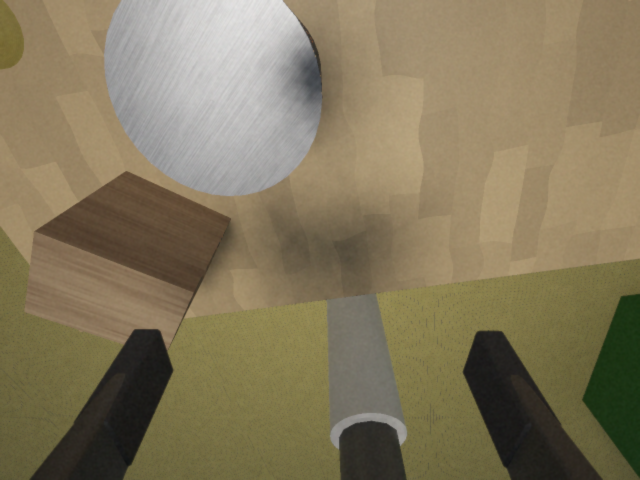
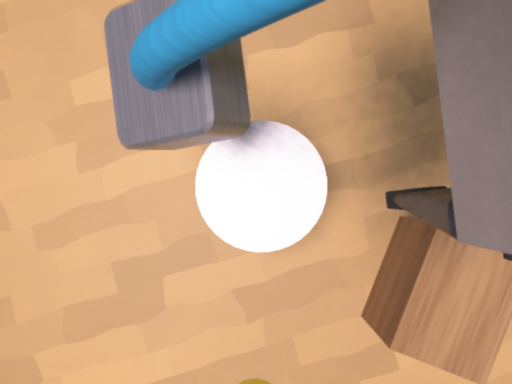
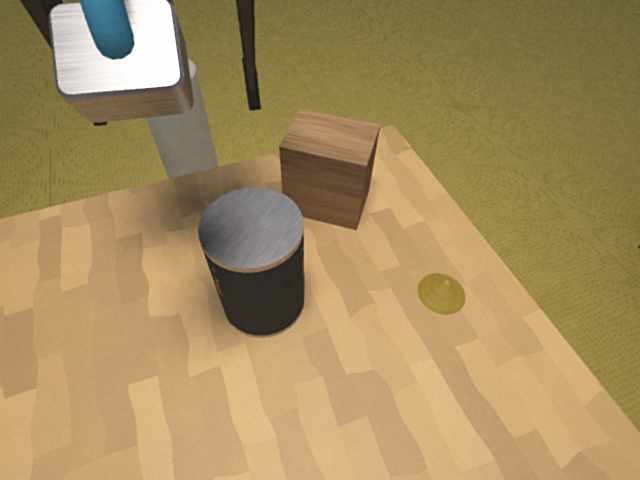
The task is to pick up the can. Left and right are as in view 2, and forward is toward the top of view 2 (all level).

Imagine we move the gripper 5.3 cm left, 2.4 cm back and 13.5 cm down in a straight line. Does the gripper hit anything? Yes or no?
Yes
